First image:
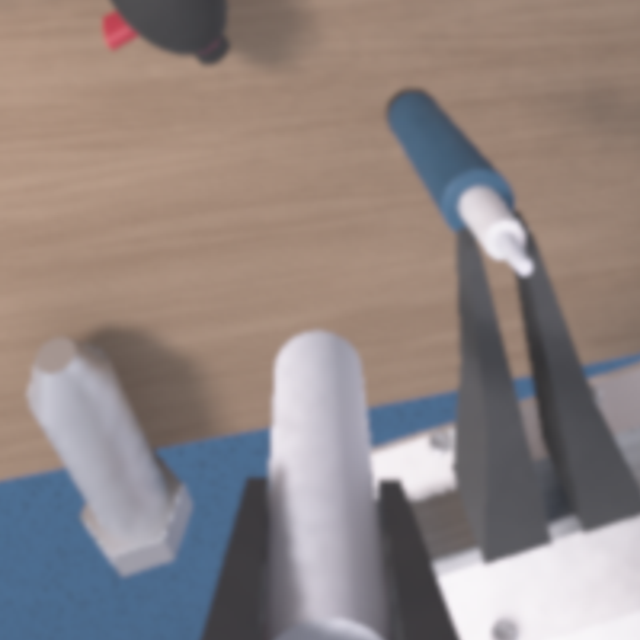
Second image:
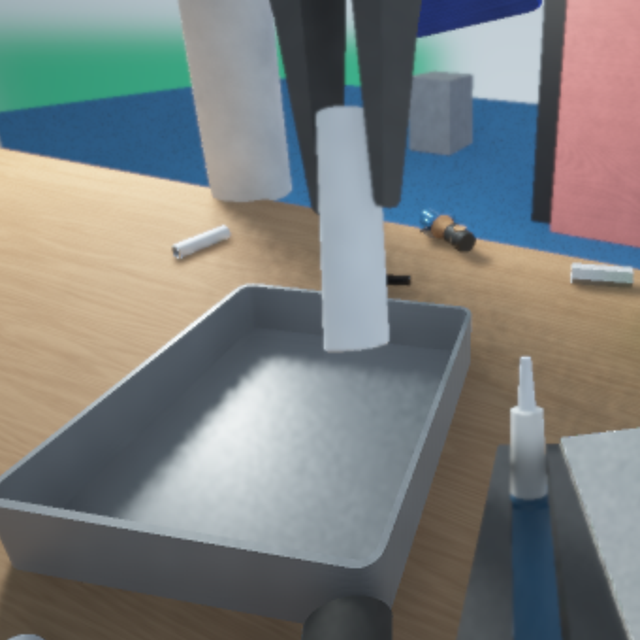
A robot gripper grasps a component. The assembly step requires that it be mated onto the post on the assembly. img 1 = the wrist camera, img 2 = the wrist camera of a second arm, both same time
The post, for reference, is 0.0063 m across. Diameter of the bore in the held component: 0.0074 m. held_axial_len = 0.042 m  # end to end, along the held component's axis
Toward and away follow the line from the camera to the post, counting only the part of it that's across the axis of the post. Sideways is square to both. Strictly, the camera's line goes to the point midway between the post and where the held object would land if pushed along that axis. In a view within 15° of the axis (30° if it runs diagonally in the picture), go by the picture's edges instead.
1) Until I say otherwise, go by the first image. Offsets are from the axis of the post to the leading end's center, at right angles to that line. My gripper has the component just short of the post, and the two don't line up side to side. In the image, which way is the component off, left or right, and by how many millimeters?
Left, 29.6 mm
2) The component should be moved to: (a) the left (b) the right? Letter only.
b
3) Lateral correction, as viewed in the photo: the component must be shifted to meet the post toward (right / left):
Right
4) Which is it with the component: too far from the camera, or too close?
Too far from the camera, 0.8 mm.
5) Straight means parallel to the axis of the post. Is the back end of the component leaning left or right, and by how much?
Left, 4°
